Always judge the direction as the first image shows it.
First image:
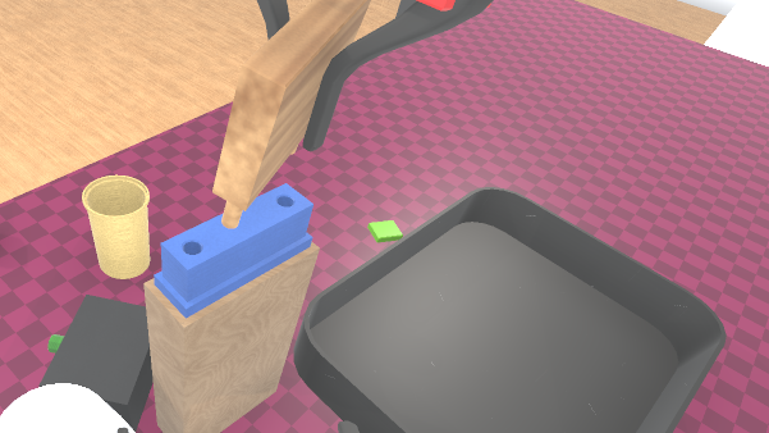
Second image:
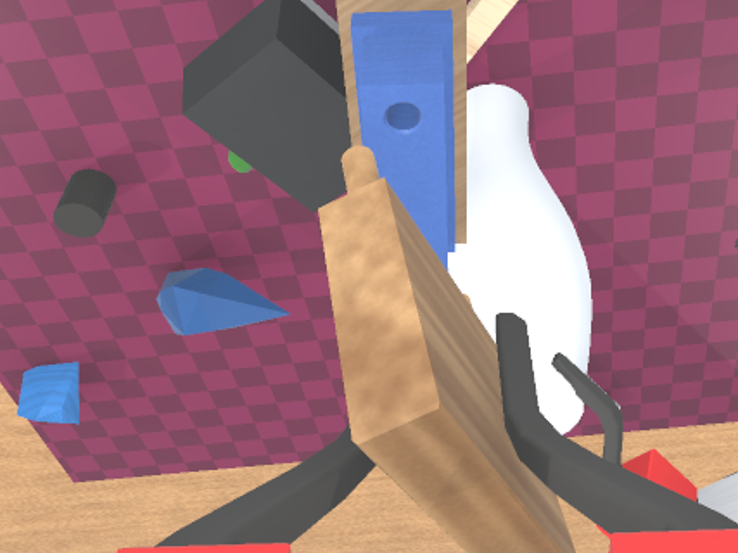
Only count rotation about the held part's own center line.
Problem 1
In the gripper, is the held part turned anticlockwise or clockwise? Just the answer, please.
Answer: Anticlockwise
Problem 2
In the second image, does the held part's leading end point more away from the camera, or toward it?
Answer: Away
